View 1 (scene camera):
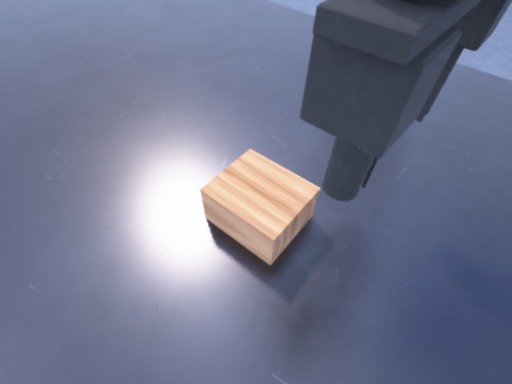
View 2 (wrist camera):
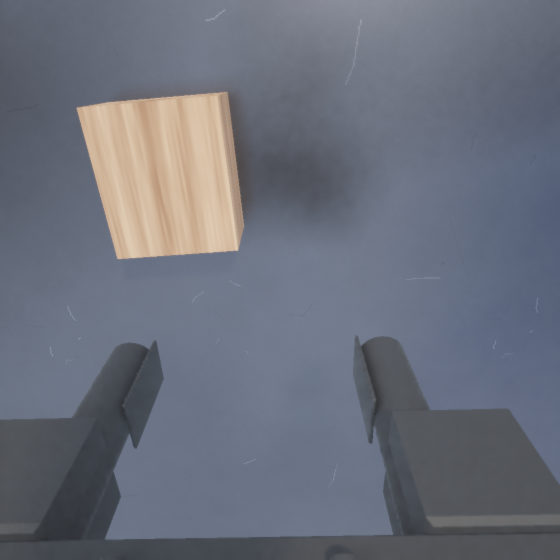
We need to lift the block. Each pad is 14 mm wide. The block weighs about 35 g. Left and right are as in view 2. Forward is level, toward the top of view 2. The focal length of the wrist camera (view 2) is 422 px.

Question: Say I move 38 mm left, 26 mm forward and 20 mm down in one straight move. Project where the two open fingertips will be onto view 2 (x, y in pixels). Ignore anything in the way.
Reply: (44, 253) and (226, 248)

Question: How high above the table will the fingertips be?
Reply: 44 mm

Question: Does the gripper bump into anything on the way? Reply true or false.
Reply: false

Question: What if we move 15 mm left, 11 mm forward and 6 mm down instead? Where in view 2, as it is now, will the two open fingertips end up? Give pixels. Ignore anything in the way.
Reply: (109, 316) and (301, 311)

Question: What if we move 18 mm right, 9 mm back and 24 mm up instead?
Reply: (212, 446) and (439, 442)
